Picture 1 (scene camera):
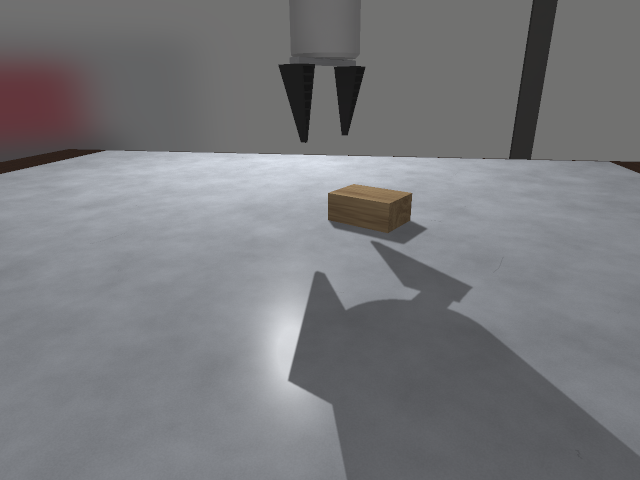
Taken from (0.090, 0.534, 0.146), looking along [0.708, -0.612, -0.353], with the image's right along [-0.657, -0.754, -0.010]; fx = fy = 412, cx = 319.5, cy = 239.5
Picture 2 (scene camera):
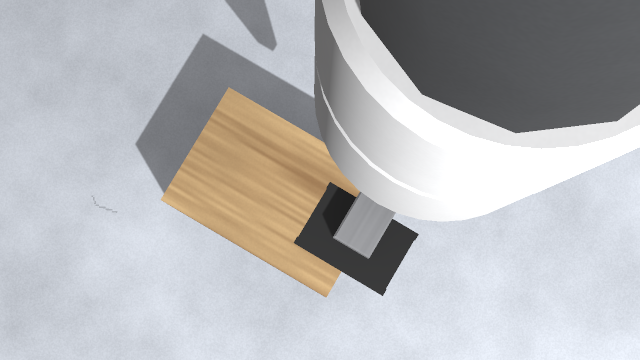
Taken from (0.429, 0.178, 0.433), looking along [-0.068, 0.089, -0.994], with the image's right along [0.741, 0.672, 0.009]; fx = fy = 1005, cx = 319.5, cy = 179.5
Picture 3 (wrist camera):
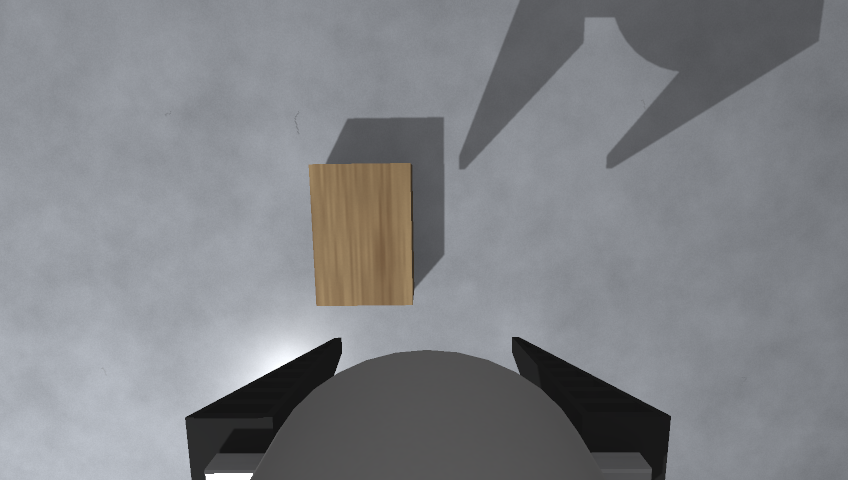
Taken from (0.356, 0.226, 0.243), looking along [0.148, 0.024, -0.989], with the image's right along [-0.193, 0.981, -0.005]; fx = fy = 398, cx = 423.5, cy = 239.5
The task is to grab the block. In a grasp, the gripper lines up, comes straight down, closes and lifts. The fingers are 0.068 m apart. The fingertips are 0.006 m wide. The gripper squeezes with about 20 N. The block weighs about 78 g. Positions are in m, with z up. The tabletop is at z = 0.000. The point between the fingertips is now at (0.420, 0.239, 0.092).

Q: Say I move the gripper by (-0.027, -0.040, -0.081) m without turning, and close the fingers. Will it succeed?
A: Yes
